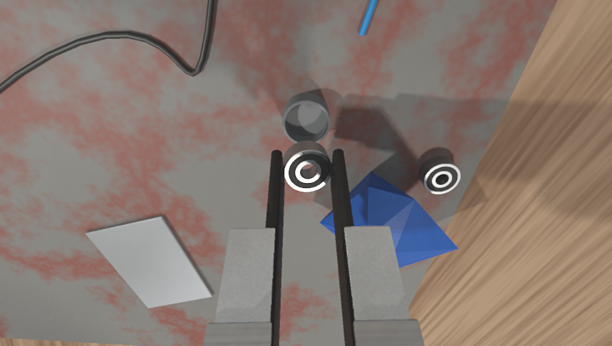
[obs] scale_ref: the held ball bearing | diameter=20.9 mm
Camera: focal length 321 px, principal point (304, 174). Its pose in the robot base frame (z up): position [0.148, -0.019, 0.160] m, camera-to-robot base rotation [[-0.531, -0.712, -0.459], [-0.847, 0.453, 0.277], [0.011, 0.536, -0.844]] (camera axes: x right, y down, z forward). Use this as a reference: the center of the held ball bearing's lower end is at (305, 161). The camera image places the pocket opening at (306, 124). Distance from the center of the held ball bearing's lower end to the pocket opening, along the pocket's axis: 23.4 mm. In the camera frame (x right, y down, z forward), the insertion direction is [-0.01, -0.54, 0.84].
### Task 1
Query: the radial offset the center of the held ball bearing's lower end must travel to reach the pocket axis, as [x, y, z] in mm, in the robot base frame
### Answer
[6.3, -4.8, 0.0]
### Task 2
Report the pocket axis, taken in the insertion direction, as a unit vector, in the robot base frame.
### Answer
[0.00, 0.00, -1.00]
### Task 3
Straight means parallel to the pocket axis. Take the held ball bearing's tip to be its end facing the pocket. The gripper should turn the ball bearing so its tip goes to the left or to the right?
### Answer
So the tip goes to the right.
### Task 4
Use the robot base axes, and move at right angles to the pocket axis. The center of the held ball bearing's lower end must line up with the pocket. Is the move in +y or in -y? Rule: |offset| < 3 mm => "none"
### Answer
-y
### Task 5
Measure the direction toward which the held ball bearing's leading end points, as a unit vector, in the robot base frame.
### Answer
[0.07, 0.11, -0.99]
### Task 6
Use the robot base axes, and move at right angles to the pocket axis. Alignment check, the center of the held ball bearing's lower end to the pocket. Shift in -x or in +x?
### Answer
+x
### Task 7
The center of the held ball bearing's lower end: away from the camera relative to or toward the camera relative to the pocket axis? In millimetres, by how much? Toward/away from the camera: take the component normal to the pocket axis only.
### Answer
Away, 7.8 mm
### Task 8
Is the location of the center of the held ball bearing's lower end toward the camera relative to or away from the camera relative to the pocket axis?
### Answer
Away
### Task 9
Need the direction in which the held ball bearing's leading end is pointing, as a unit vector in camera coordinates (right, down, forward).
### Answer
[-0.14, -0.53, 0.84]
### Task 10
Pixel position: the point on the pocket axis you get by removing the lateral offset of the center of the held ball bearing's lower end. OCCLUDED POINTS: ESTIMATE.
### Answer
(307, 145)
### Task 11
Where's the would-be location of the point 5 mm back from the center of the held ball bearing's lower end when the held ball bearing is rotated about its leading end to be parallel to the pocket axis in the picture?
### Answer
(305, 167)
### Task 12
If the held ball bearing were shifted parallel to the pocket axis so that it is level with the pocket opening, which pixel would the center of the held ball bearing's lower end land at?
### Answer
(305, 138)
